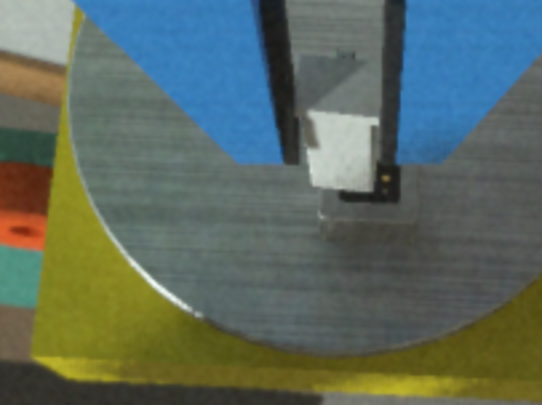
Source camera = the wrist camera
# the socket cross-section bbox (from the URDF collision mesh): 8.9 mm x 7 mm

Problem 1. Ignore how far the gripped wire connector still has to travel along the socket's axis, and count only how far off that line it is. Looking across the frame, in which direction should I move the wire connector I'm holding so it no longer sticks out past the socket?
To the right.
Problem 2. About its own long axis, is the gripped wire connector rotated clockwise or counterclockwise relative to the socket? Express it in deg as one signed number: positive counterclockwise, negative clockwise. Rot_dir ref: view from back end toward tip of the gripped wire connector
-4
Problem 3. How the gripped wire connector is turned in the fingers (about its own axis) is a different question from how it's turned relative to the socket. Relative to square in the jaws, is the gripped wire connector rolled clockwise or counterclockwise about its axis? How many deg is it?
Clockwise, 7 degrees
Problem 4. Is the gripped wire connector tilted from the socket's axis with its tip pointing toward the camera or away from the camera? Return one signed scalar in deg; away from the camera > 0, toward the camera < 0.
-2
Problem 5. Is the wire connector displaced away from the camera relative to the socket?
No
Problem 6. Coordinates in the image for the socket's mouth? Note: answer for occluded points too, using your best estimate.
[369, 180]
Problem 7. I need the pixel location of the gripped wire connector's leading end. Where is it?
[345, 168]
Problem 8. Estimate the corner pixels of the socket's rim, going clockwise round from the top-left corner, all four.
[340, 156], [401, 159], [399, 204], [337, 201]
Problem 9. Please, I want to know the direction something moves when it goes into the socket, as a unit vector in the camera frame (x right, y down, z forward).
[0.00, 0.22, 0.97]
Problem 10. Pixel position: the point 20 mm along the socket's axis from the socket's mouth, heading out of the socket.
[370, 123]
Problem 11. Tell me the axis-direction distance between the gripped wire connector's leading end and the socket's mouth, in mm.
8.0 mm
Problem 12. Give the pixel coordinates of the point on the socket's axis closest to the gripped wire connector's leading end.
[370, 159]
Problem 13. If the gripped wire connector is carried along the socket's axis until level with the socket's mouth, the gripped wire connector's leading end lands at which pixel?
[346, 188]
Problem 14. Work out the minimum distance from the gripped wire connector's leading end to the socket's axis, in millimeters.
3.7 mm
